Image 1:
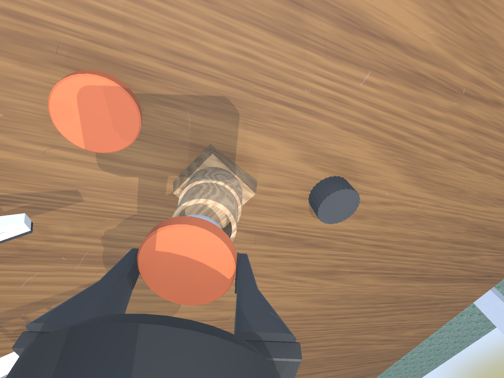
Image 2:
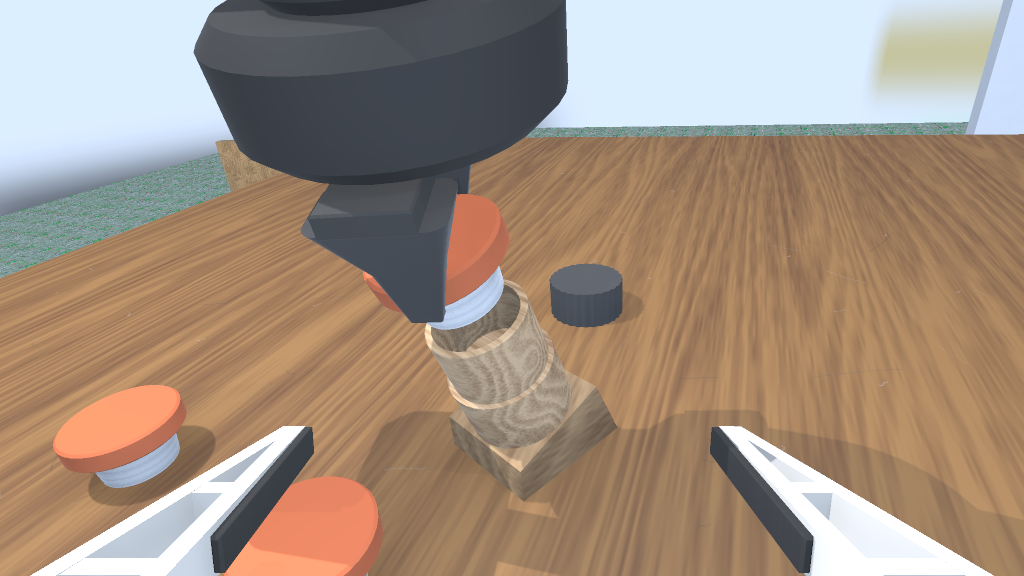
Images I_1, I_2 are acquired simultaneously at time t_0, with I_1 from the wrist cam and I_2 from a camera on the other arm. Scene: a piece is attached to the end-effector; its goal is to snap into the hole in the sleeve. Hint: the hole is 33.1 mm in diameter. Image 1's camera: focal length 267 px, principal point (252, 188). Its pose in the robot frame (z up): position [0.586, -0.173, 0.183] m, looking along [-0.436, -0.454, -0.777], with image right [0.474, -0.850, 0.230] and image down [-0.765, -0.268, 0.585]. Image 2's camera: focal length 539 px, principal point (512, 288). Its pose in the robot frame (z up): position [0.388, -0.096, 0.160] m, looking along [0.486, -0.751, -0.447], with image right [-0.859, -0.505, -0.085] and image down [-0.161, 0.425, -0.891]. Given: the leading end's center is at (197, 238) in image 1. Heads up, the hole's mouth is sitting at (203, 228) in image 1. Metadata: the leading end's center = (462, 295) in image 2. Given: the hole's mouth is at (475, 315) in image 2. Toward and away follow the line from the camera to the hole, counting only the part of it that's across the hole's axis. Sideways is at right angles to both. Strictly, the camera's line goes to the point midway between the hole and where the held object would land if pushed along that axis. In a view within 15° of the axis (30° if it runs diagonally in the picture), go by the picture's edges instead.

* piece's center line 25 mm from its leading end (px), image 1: (185, 268)
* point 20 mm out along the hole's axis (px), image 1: (197, 249)
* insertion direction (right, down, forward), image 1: [0.00, -0.39, 0.92]
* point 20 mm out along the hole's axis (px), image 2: (452, 272)
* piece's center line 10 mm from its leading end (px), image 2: (449, 273)
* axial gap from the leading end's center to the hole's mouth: 1.1 cm
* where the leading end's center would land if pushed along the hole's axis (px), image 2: (474, 318)
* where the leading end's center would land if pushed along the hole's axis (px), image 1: (201, 228)
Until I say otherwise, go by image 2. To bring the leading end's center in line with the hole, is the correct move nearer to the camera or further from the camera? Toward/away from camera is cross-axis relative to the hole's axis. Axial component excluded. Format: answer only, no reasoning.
further
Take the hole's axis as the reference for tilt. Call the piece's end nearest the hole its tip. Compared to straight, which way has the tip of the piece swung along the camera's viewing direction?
Away from the camera
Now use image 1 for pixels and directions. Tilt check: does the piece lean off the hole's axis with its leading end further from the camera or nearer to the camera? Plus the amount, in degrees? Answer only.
0 degrees
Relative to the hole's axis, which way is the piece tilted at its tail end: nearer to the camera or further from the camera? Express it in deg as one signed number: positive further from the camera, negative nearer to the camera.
0
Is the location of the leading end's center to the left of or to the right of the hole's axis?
left
